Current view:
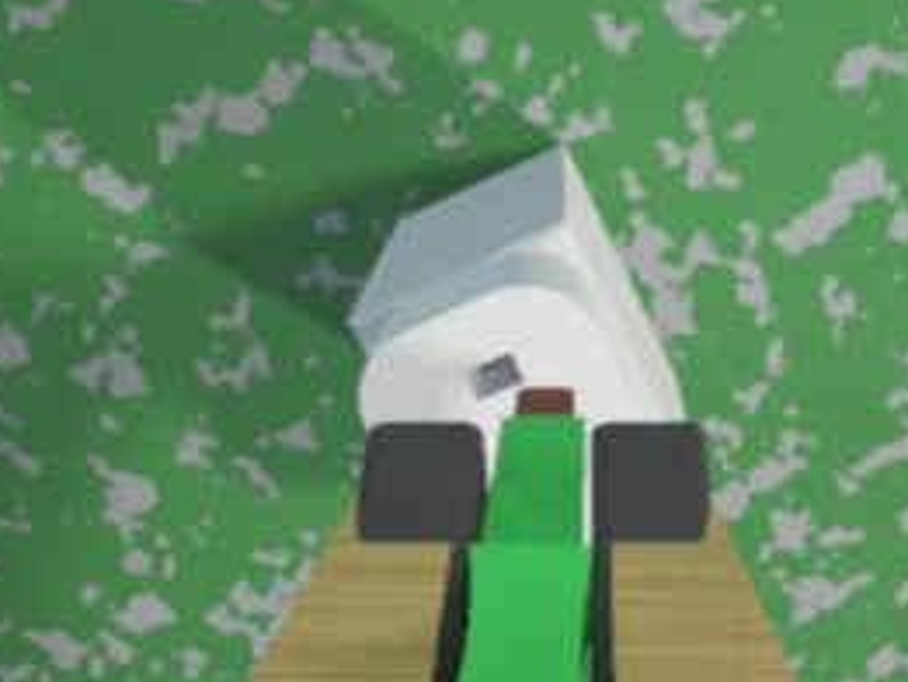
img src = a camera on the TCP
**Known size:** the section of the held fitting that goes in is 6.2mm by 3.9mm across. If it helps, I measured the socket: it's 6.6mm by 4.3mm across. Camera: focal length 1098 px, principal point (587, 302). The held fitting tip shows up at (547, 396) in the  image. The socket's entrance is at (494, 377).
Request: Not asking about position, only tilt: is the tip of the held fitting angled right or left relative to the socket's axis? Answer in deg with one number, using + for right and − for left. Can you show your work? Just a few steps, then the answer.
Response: Tip at (547, 396)
30 mm back along its center line: (534, 555)
If it were straight, that would be at (543, 547)
The difference has a component of 8.7 px left
At about 12.23 px/mm, that's 8.7 / 12.23 = 0.7 mm
Its back end leans asin(0.7 / 30) = 1° that way, so its tip points right
Answer: 1

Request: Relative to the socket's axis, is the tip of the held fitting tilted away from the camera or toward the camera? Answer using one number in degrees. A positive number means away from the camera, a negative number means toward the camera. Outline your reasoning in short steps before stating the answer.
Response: If it were straight, the held fitting would be seen about 24° from end-on
It's seen about 26° from end-on
Its back end leans 26 - 24 = 2° away from the camera, so its tip points toward the camera
Answer: -2

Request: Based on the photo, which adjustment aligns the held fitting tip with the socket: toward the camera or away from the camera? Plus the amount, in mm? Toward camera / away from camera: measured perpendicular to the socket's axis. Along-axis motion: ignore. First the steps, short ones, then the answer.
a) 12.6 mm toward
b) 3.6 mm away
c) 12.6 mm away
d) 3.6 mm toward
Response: Tip at (547, 396), socket at (494, 377)
Gap along the axis ≈ 12.5 mm
Pushed straight in, it lands at (548, 353)
Its miss has a component of 28.1 px toward the camera
Scale that way ≈ 7.8 px/mm
Offset = 28.1 / 7.8 = 3.6 mm
Answer: b

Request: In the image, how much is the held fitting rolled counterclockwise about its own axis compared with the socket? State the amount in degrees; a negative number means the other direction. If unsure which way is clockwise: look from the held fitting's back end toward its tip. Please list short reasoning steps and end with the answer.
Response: Across its tip, its midline runs from (528, 396) to (565, 396)
Matched to the socket, that would run from (530, 404) to (564, 389)
So it's rolled about 25° clockwise
Answer: -25

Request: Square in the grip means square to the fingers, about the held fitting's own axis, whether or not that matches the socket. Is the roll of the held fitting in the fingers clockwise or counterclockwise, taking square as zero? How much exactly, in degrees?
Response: 0 degrees
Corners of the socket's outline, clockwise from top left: (460, 373), (510, 350), (526, 381), (477, 403)
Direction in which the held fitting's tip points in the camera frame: [0.00, -0.35, 0.94]
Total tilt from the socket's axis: 2 degrees
